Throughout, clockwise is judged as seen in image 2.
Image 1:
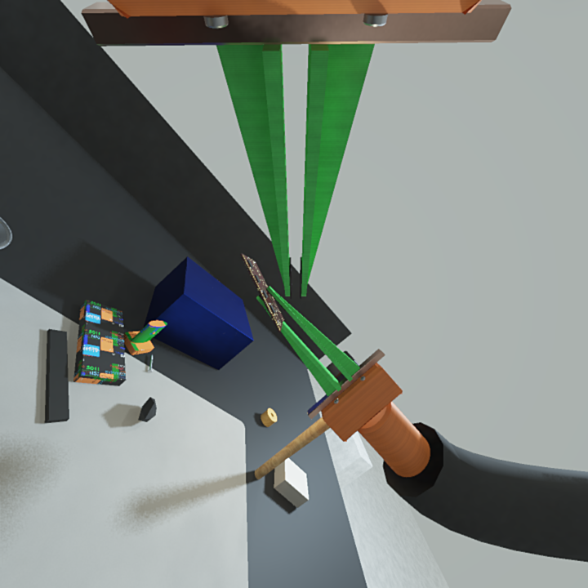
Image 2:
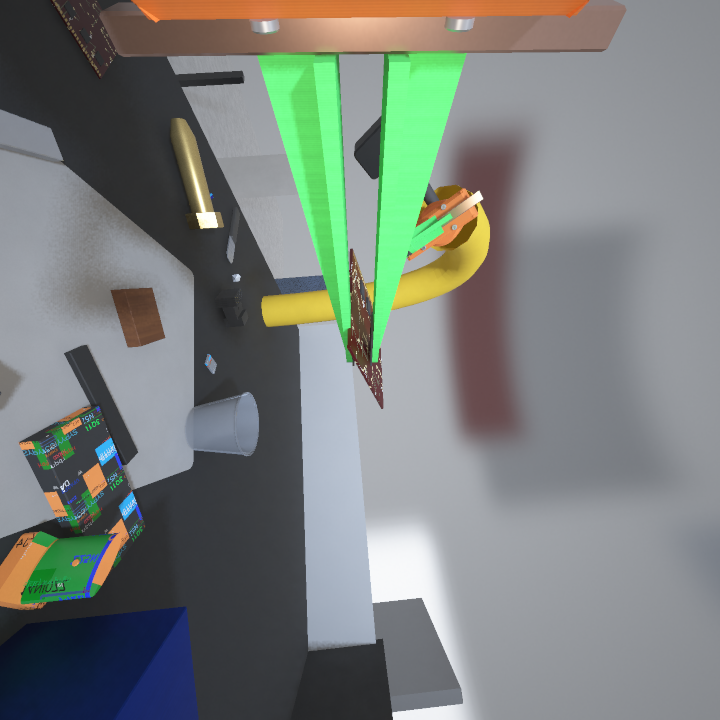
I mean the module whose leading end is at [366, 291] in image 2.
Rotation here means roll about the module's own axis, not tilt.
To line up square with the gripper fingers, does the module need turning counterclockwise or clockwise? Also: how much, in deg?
Clockwise, 15 degrees
